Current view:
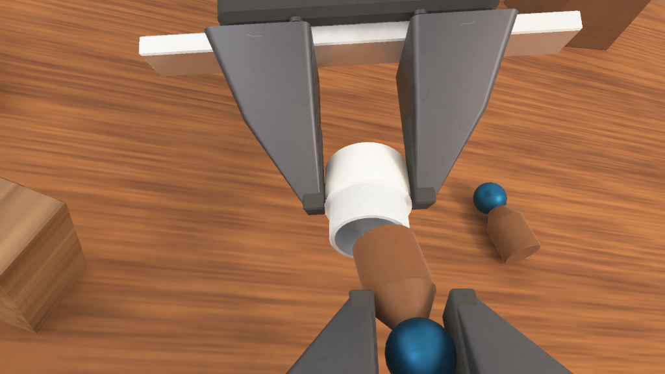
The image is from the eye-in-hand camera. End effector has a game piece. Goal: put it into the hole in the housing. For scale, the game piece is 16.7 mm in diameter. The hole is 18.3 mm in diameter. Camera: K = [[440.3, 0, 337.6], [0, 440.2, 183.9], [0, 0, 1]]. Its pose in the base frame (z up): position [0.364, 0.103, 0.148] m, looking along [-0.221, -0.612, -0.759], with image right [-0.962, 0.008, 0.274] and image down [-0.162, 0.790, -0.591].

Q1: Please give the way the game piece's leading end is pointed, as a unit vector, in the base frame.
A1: [0.14, -0.97, -0.17]

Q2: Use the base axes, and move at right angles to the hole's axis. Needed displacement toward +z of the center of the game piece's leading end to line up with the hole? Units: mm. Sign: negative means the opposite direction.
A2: -1

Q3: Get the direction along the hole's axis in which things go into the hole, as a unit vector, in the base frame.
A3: [-0.03, -1.00, -0.06]

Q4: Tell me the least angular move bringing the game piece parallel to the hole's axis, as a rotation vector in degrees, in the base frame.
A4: [-6, 1, -10]
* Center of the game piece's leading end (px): [383, 244]
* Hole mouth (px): [369, 239]
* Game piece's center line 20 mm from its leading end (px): [406, 313]
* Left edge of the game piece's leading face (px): [353, 250]
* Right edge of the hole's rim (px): [404, 237]
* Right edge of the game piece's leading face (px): [412, 237]
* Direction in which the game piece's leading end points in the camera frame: [-0.19, -0.69, 0.69]
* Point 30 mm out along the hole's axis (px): [376, 354]
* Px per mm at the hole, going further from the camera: 2.2
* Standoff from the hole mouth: 2 mm
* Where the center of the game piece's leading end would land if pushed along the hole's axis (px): [383, 238]
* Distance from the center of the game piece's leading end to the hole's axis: 3 mm
